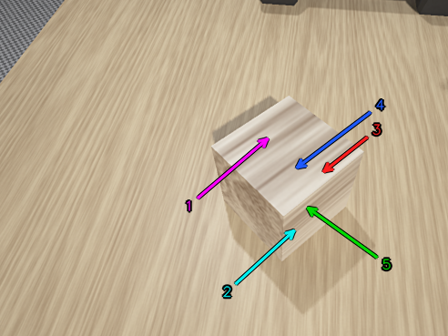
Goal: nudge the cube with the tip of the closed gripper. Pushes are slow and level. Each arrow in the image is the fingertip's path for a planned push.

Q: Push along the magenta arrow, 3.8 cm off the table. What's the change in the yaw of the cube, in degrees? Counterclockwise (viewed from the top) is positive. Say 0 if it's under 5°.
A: -40
